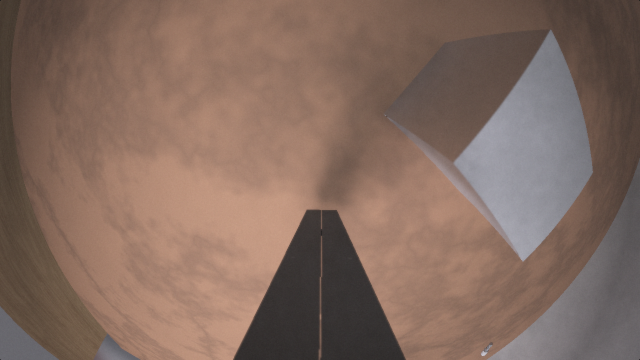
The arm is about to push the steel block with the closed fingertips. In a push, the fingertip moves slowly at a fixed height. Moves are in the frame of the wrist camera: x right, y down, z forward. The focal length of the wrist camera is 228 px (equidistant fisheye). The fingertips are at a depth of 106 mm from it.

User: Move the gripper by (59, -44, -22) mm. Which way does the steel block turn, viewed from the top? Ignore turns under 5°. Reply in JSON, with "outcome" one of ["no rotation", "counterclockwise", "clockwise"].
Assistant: {"outcome": "clockwise"}

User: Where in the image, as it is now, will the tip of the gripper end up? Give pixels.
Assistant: (457, 119)

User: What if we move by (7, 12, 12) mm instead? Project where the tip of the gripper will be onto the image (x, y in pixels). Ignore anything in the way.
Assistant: (335, 237)

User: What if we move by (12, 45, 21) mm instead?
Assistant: (341, 285)
